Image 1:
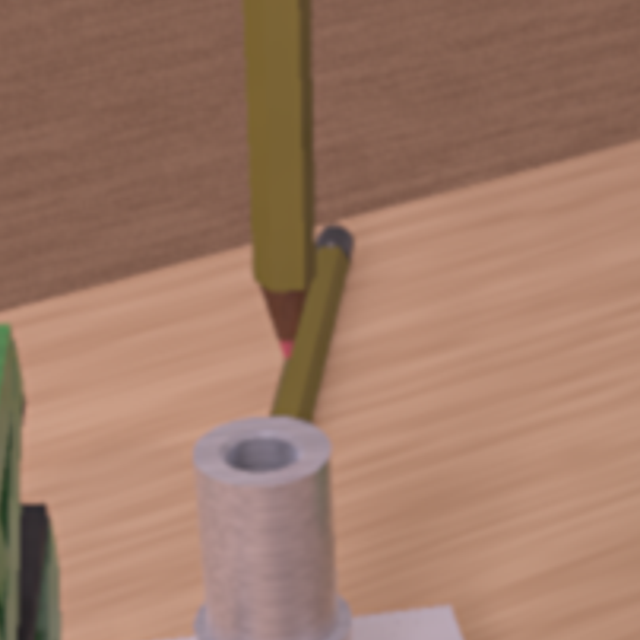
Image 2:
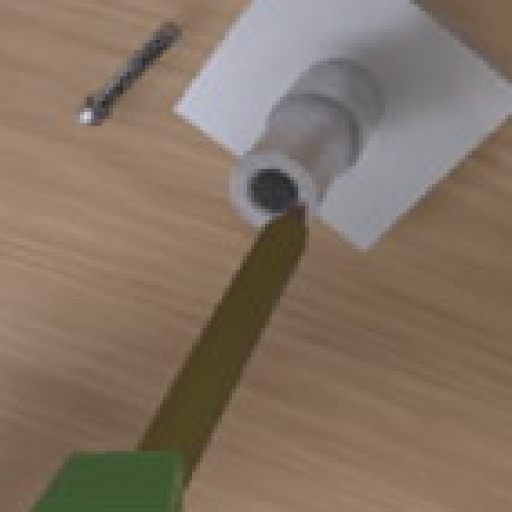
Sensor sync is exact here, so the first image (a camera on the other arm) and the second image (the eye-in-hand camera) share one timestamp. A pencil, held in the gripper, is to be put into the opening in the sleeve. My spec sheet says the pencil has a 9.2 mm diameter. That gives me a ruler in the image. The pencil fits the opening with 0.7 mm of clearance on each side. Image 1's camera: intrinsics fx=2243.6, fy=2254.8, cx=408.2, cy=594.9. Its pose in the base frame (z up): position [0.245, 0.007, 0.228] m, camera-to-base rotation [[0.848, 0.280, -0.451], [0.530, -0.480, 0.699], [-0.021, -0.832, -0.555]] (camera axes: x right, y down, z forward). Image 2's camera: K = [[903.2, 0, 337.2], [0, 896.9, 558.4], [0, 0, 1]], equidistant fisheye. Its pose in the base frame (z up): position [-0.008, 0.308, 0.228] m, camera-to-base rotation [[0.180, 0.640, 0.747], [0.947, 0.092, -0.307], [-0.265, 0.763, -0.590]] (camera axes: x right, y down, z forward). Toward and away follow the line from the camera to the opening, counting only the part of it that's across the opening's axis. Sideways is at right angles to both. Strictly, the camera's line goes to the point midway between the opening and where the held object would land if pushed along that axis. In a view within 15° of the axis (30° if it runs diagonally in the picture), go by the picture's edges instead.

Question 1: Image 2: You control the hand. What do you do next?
Move the pencil 7 mm to the left and 9 mm away from the viewer. Then guide it straight in.
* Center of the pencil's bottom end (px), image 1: (287, 357)
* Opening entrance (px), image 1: (261, 450)
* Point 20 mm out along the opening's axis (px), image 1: (253, 325)
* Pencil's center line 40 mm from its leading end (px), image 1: (279, 93)
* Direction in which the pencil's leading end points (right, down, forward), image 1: [0.00, 0.83, 0.55]
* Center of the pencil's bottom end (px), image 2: (305, 201)
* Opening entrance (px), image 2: (273, 193)
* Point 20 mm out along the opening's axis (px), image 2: (240, 240)
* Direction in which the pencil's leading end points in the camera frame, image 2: [0.25, -0.78, 0.58]
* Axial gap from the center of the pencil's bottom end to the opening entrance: 9 mm
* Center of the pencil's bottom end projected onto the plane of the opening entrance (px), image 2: (318, 180)
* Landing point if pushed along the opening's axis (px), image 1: (290, 414)
